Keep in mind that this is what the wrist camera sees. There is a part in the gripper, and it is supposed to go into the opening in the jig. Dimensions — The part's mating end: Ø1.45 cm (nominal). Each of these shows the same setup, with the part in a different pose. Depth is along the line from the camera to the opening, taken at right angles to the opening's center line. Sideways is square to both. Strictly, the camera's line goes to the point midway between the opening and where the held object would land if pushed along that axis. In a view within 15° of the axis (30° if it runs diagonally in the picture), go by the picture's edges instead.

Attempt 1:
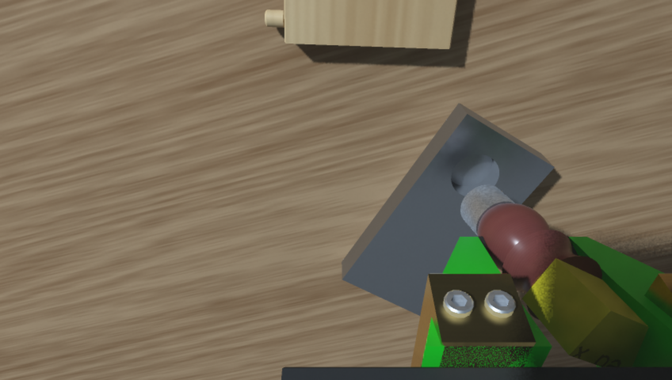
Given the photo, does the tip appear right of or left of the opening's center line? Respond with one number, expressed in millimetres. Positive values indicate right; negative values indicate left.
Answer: -2.8
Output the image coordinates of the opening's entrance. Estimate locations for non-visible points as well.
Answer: (475, 176)

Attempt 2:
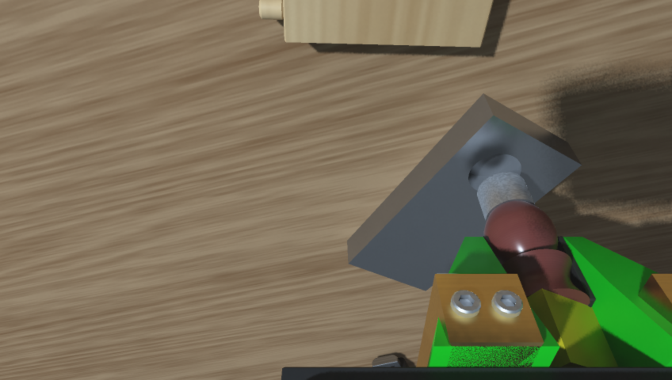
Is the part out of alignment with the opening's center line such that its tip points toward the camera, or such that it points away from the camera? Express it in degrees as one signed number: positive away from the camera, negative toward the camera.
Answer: -2.2
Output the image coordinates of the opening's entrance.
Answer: (494, 174)
